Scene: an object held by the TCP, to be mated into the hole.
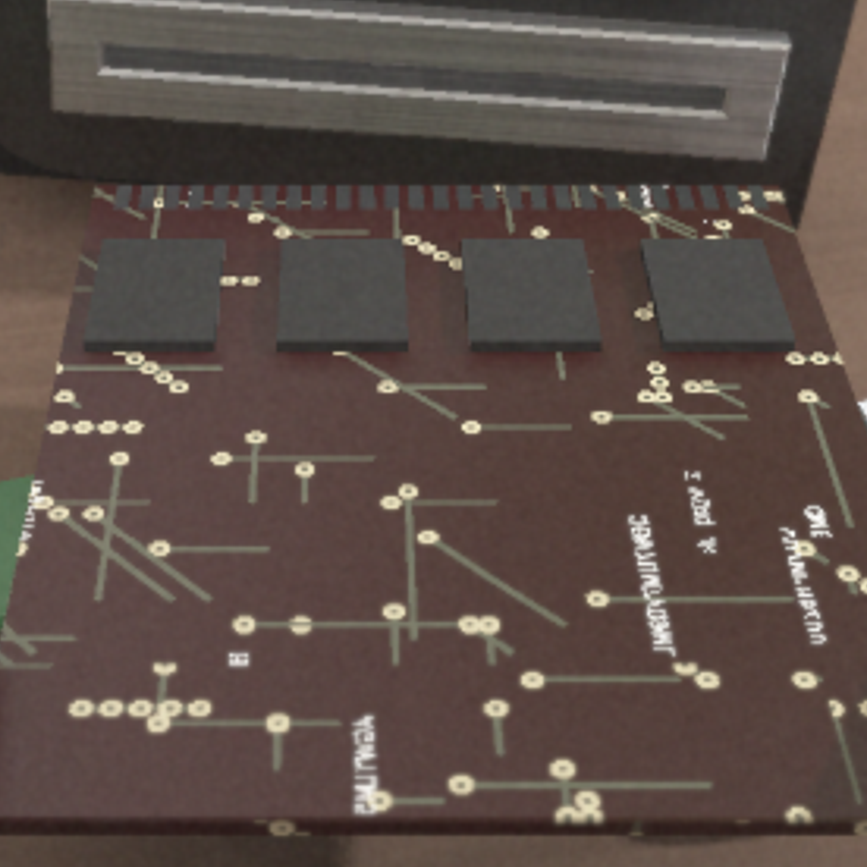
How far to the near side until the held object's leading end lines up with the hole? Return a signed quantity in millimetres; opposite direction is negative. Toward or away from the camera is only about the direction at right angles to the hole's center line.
0.3

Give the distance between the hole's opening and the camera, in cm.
16.7 cm

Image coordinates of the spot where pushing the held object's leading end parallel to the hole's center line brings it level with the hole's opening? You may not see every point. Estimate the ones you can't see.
(435, 83)

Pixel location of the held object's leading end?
(436, 191)

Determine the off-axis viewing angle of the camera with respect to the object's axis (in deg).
31

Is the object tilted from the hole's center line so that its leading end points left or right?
left

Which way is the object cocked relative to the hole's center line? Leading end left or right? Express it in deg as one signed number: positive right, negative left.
-2

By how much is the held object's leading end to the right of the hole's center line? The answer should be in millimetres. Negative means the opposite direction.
2.0

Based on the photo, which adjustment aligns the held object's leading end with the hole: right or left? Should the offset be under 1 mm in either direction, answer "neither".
left

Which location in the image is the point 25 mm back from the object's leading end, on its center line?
(449, 370)

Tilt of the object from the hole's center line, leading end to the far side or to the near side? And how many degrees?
0 degrees

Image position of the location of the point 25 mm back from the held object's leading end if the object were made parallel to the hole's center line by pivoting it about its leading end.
(437, 369)

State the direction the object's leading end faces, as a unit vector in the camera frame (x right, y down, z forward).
[0.00, -0.64, 0.77]

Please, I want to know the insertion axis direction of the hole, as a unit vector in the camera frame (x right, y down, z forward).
[0.04, -0.63, 0.77]
